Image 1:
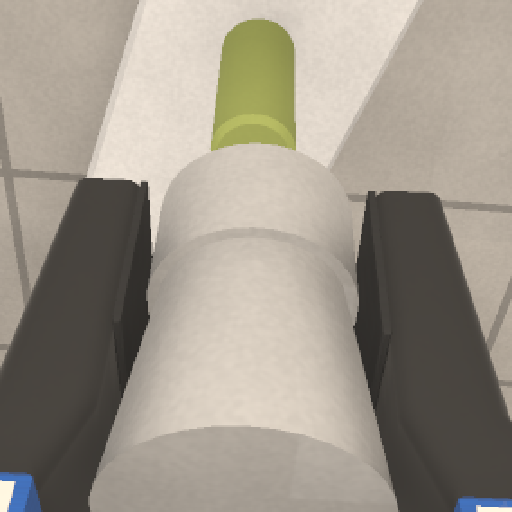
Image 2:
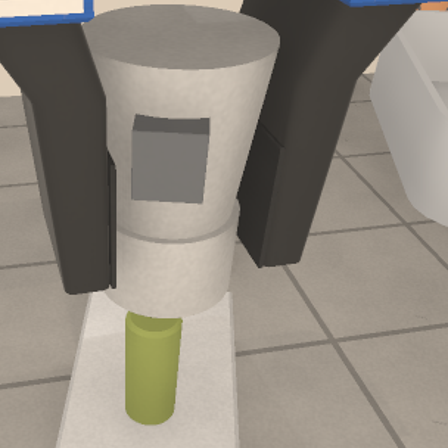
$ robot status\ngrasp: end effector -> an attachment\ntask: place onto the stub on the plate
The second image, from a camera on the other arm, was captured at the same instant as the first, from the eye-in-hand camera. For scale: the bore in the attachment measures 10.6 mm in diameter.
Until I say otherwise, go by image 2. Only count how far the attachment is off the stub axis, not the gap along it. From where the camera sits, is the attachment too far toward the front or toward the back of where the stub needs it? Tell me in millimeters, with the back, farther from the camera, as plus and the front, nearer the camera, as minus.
-1.7 mm

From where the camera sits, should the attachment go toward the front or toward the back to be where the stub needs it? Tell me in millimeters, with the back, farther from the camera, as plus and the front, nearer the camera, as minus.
+1.7 mm

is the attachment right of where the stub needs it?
yes
